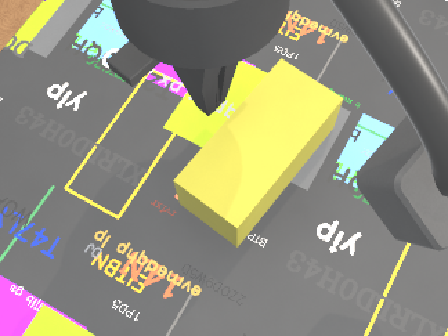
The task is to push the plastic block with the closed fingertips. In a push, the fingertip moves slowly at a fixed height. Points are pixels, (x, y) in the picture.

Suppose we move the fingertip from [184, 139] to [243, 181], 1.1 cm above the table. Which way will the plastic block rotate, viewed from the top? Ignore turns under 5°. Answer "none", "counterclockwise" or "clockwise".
counterclockwise
